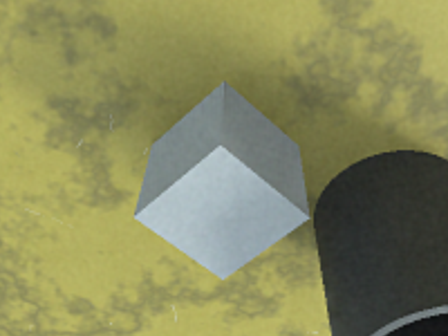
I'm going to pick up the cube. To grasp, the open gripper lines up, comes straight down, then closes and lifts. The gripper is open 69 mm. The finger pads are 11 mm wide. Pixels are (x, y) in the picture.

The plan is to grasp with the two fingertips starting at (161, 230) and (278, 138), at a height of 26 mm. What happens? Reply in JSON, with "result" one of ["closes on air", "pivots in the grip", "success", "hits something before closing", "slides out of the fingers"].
{"result": "success"}
